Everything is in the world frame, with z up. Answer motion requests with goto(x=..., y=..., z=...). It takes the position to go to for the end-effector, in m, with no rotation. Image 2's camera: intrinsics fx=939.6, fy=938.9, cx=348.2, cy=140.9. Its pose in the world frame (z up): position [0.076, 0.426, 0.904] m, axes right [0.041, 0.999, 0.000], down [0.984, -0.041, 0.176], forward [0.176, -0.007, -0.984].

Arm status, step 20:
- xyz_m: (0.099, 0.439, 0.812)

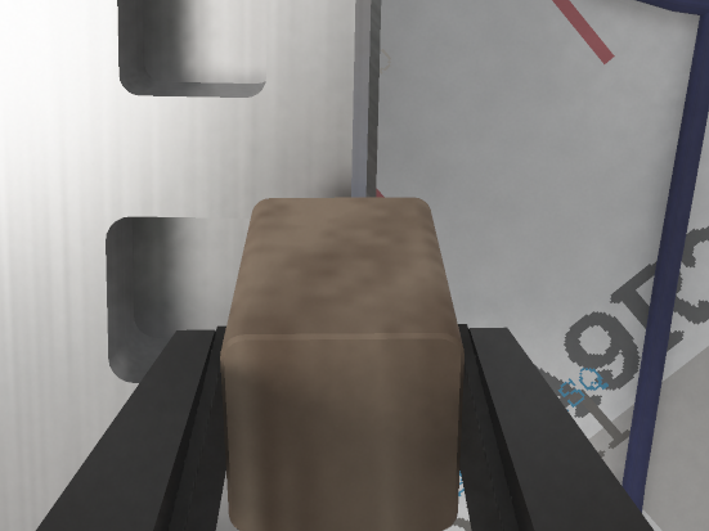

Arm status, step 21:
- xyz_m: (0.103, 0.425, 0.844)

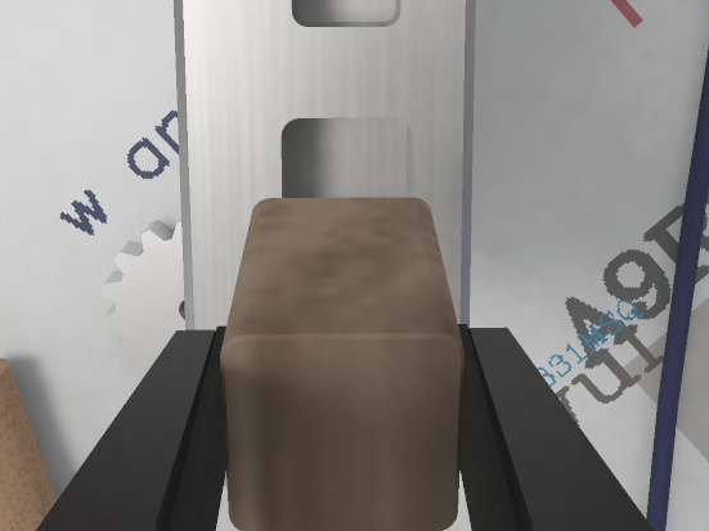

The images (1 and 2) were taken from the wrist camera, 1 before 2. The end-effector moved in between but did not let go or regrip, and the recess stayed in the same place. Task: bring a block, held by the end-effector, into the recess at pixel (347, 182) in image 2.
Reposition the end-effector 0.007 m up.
goto(x=0.103, y=0.425, z=0.851)

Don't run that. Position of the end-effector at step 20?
(0.099, 0.439, 0.812)

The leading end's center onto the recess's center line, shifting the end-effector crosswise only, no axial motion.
goto(x=0.104, y=0.425, z=0.844)
